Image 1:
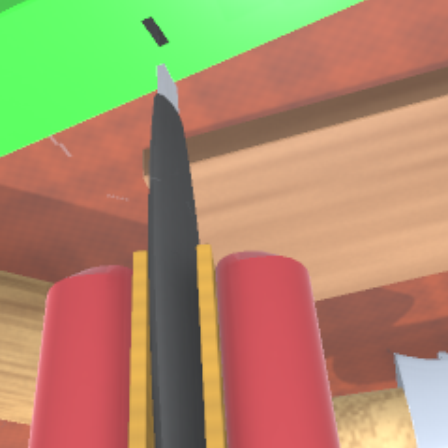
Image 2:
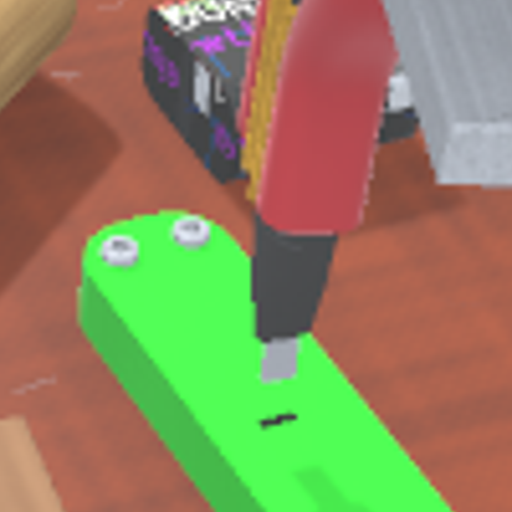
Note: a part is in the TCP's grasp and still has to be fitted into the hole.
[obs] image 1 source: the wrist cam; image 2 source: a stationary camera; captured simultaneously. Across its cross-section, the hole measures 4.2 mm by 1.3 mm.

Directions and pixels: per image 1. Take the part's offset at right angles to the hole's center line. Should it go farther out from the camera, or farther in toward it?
Farther in toward the camera, 0.8 mm.

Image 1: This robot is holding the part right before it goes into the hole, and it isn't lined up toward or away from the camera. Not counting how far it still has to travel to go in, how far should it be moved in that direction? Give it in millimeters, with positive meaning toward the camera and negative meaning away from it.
+0.8 mm

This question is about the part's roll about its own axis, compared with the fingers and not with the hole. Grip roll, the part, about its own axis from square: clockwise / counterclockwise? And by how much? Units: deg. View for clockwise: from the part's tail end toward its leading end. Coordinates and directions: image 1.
Counterclockwise, 14°
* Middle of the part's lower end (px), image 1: [166, 76]
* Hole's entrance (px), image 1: [155, 31]
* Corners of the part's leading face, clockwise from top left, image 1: [156, 64], [163, 62], [177, 87], [169, 89]
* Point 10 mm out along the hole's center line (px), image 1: [157, 92]
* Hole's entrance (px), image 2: [277, 420]
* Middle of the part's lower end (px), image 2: [277, 378]
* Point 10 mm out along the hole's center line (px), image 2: [287, 347]
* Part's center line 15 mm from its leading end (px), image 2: [292, 266]
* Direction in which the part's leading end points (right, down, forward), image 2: [-0.12, 0.83, 0.55]
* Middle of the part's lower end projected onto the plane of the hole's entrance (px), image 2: [270, 426]
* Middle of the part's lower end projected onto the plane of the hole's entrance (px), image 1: [164, 36]
